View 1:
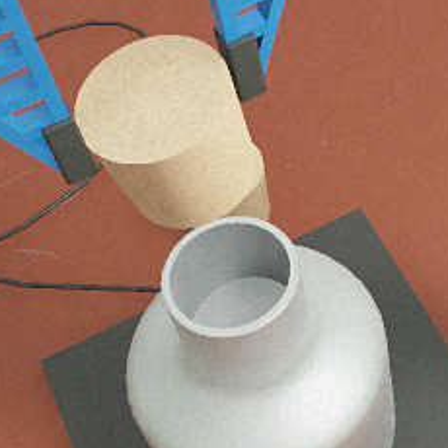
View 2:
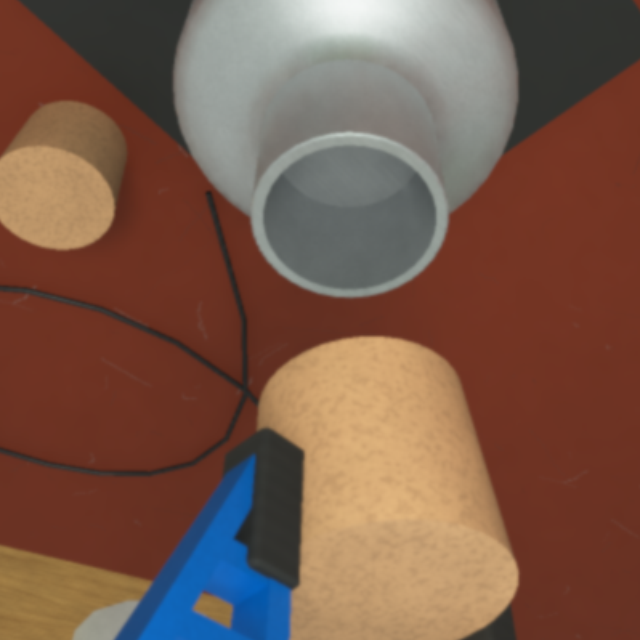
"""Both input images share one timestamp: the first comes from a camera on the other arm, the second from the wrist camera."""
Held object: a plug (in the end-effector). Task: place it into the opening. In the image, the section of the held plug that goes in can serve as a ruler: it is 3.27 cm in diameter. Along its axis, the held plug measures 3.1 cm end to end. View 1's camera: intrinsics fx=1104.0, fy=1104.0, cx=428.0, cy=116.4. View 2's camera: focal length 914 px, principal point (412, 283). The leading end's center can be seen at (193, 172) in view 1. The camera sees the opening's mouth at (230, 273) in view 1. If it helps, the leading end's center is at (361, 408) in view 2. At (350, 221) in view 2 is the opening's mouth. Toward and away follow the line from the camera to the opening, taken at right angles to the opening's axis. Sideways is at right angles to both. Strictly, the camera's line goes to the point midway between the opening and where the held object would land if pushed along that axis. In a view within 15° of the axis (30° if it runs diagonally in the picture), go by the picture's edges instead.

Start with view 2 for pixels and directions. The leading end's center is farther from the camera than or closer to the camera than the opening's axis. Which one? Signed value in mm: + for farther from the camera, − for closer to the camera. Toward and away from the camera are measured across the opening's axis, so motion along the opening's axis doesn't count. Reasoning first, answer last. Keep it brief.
View 2: leading end at (361, 408), opening at (350, 221)
View 1: leading end at (193, 172), opening at (230, 273)
Let g be the gap along the axis, d the offset away from view 2's camera, and s the offset to the right in view 2
s ≈ 1.2 mm
In view 2 it looks 28.2 mm out along the axis: 0.56 g + 0.83 d - 0.01 s = 28.2
In view 1 it looks -0.7 mm across the axis (right is positive): -0.85 d - 0.53 s = -0.7
Solving: g = 50.3 mm, d = 0.1 mm
Final answer: 0.1

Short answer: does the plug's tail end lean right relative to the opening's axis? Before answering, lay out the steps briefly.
Leading end at (361, 408)
30 mm back along its center line: (382, 591)
If it were straight, that would be at (366, 581)
The difference has a component of 15.6 px right
At about 7.97 px/mm, that's 15.6 / 7.97 = 2.0 mm
Its tail end leans asin(2.0 / 30) = 4° that way, so its leading end points left
Final answer: yes

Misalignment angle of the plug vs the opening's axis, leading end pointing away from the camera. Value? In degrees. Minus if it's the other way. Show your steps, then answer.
If it were straight, the plug would be seen about 46° from end-on
It's seen about 50° from end-on
Its tail end leans 50 - 46 = 4° farther from the camera, so its leading end points closer to the camera
Final answer: -4
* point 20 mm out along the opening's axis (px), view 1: (217, 235)
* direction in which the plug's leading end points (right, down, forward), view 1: [0.11, 0.57, 0.81]
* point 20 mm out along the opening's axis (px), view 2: (351, 284)
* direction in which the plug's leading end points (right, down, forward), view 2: [-0.13, -0.67, 0.73]
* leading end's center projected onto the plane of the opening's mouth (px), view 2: (356, 221)
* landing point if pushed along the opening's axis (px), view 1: (228, 277)

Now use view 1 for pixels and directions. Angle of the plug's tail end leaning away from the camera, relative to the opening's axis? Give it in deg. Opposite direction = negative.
-1
